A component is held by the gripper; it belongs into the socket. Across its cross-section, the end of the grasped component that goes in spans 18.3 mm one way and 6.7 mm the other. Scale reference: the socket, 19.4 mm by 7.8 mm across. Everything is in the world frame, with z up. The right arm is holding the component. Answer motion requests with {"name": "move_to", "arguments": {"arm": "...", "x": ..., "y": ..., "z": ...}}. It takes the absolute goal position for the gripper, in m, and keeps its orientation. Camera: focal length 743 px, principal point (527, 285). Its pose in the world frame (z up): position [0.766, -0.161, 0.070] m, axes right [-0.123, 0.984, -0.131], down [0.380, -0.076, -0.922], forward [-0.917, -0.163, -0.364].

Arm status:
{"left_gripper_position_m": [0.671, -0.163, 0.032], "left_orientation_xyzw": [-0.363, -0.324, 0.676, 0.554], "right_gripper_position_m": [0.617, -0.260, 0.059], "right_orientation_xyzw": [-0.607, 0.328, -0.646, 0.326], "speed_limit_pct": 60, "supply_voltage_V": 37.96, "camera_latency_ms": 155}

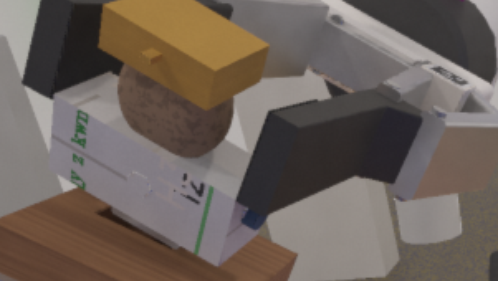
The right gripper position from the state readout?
[0.617, -0.260, 0.059]
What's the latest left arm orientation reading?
[-0.363, -0.324, 0.676, 0.554]
